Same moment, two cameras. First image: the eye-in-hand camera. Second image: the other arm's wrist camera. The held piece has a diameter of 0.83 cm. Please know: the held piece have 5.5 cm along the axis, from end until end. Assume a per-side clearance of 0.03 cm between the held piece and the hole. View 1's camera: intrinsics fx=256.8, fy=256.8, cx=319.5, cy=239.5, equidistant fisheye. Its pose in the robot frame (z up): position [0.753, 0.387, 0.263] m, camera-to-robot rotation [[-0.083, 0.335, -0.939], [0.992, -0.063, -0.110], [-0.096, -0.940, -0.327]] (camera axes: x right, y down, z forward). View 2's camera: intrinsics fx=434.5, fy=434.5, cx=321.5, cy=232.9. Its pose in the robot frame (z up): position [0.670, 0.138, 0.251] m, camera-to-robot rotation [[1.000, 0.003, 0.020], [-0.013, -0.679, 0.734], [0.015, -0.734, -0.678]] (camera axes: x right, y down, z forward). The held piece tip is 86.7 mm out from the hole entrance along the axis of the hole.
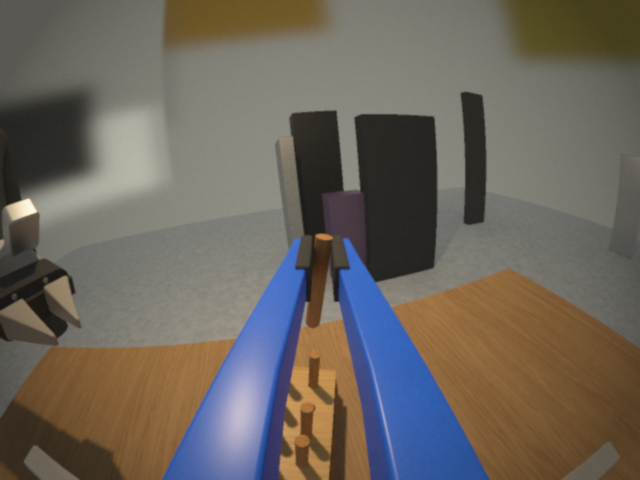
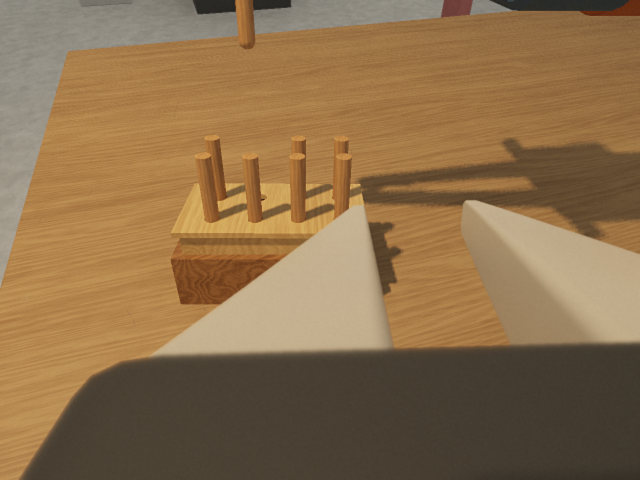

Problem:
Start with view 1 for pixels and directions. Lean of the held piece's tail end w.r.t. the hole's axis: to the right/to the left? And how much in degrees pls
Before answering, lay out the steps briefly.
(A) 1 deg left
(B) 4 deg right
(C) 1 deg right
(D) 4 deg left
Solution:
Tip at (312, 326)
50 mm back along its center line: (322, 246)
If it were straight, that would be at (315, 245)
The difference has a component of 6.9 px to the right
At about 2.05 px/mm, that's 6.9 / 2.05 = 3.4 mm
Its tail end leans asin(3.4 / 50) = 4° that way, so its tip points to the left
So: B
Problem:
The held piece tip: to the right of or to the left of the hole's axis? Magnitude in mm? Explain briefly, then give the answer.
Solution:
Tip at (312, 326), hole at (309, 407)
Gap along the axis ≈ 86.7 mm
Pushed straight in, it lands at (308, 407)
Its miss has a component of 1.3 px to the left
Scale that way ≈ 1.28 px/mm
Offset = 1.3 / 1.28 = 1.0 mm
So: 1.0 mm left
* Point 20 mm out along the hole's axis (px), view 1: (310, 394)
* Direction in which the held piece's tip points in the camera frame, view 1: [-0.12, 0.93, 0.34]
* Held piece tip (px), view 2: (247, 49)
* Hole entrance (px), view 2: (259, 197)
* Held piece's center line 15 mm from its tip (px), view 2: (245, 16)
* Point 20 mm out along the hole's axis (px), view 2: (257, 168)
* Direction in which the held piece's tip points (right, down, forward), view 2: [-0.01, 0.86, 0.51]
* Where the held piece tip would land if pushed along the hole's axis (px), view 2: (259, 198)
